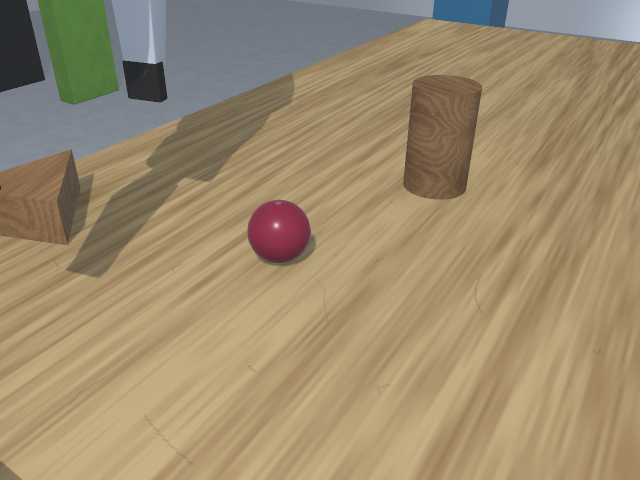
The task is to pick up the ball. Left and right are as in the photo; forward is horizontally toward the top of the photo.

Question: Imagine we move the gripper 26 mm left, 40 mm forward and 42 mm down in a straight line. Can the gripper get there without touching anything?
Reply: Yes
